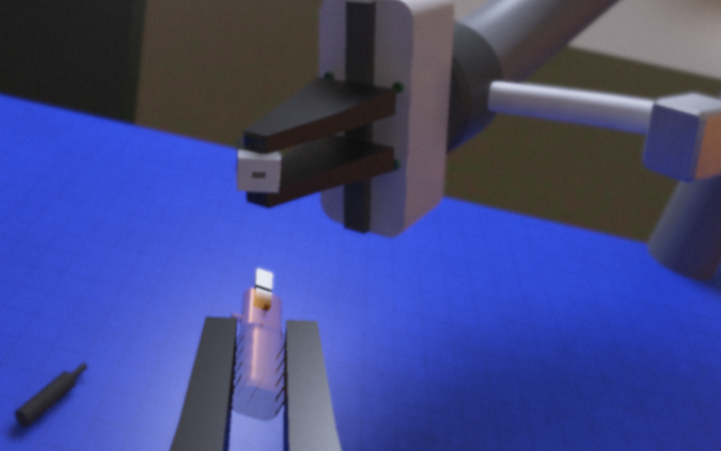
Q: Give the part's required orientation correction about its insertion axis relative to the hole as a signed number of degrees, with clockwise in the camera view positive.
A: -19°
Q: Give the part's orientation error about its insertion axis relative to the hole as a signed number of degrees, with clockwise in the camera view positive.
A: 19°
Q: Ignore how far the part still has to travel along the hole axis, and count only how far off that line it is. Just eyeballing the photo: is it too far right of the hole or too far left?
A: It's too far left.
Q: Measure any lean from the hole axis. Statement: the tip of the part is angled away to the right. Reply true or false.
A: true
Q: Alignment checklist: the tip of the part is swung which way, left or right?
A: right
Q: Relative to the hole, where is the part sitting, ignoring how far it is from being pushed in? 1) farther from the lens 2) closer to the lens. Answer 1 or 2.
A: 1
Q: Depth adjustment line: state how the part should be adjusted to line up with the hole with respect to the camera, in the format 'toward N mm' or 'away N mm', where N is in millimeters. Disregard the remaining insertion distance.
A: toward 7 mm
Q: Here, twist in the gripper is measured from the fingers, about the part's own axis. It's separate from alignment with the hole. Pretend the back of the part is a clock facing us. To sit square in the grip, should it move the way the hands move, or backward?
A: It should move backward, 20°.
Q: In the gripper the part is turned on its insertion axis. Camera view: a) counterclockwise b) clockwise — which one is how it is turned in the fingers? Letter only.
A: b
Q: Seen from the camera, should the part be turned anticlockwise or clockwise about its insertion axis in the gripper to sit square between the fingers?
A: Anticlockwise
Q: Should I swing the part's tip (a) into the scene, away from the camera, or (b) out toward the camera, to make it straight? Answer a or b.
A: a
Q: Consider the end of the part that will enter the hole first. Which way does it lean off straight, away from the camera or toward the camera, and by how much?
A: Toward the camera, 15°
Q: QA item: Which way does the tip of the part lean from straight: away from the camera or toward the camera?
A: The tip leans 15° toward the camera.
